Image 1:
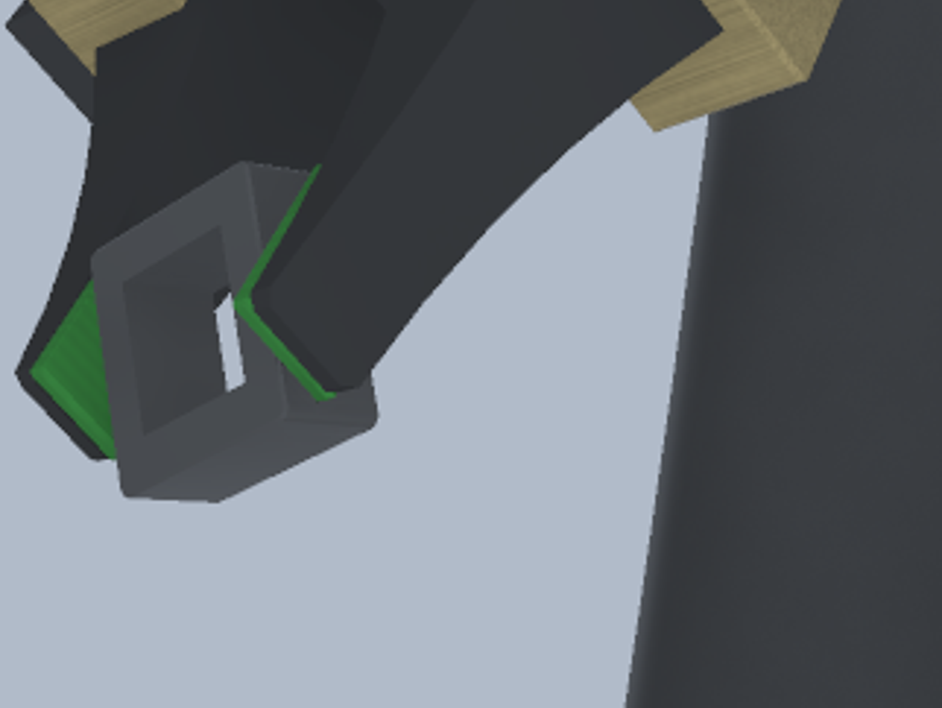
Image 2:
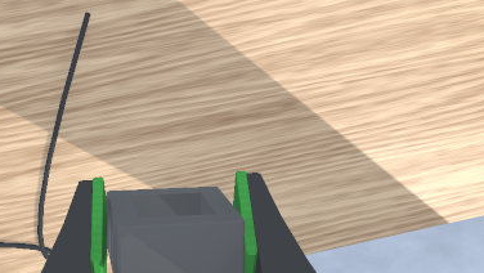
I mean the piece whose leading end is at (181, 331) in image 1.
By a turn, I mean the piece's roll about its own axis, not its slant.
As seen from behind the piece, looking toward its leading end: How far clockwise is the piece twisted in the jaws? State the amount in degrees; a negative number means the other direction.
7
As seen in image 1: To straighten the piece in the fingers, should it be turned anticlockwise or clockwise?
Clockwise
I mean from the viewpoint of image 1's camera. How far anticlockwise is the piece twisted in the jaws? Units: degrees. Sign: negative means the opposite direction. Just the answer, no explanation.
7
